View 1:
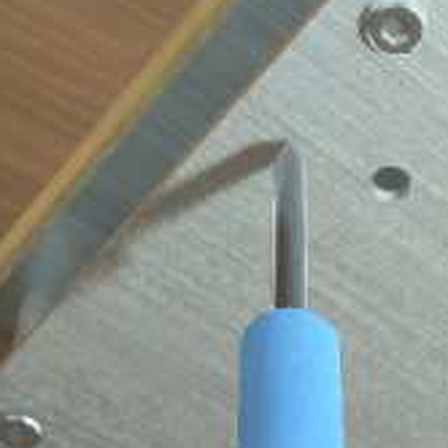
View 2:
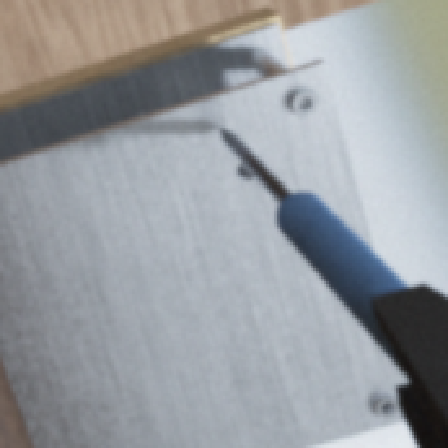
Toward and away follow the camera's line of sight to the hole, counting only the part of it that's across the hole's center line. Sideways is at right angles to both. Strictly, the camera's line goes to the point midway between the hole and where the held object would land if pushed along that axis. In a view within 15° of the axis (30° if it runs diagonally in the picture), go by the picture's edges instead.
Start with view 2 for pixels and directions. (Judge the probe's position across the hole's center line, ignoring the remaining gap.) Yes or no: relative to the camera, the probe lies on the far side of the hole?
No
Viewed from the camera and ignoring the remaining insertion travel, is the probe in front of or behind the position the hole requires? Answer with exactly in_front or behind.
in_front
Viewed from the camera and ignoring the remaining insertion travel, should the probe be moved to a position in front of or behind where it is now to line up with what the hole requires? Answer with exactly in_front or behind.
behind
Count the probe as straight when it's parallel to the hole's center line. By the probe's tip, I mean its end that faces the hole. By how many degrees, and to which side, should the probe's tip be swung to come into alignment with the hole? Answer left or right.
2.6 degrees, right
